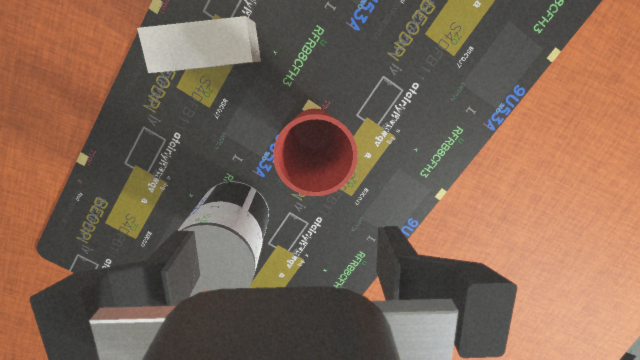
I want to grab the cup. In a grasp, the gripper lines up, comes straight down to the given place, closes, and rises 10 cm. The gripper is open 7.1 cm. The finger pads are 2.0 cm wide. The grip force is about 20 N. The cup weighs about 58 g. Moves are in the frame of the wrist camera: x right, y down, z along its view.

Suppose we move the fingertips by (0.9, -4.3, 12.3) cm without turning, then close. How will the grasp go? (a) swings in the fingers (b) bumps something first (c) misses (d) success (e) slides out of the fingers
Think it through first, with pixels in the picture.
Open fingertips: (266, 161) and (362, 159)
Their height above the table: 11.0 cm
Way in: clear.
Between the pads: nothing. They close 0.2 cm short of it.
Answer: c

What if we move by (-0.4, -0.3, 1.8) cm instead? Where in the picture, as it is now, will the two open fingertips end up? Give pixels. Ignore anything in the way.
(202, 239) and (362, 235)

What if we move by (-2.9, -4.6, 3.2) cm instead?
(160, 144) and (307, 141)

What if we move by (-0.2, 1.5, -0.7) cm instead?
(185, 296) and (373, 291)

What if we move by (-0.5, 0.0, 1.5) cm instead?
(198, 246) and (360, 242)
